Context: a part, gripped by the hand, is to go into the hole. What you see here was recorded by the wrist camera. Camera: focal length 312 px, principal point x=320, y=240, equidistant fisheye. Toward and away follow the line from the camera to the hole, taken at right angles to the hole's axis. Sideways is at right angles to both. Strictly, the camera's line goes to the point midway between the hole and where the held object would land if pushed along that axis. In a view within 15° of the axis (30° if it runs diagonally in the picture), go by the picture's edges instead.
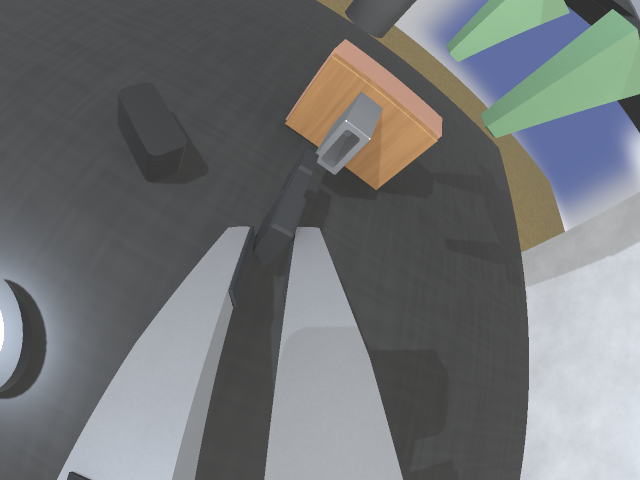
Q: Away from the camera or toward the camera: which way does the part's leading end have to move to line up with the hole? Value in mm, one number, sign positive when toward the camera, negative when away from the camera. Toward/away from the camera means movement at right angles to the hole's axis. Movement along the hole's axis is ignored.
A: 10.2
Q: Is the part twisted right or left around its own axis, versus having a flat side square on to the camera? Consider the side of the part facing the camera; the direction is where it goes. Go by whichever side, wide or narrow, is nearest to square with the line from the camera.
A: right
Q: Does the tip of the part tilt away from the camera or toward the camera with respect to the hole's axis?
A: away
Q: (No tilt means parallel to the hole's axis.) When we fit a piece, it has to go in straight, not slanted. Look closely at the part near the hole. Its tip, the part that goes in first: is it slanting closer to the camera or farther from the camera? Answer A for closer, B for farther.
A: B
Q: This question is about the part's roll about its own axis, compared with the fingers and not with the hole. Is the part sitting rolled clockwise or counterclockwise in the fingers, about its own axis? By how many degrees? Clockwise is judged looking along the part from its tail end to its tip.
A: clockwise, 30 degrees
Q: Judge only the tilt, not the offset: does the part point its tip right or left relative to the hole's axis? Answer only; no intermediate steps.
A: left
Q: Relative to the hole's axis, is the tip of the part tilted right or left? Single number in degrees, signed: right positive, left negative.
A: -5
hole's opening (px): x=339, y=149
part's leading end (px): x=302, y=165
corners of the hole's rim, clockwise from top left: x=346, y=128, x=361, y=139, x=332, y=168, x=319, y=159
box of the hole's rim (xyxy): [319, 128, 361, 168]
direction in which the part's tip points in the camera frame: [0.22, -0.77, 0.60]
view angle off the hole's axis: 38 degrees
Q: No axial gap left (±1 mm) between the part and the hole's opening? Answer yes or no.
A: no
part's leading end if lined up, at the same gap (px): x=332, y=162
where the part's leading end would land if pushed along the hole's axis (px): x=310, y=152
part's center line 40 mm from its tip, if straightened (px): x=264, y=229
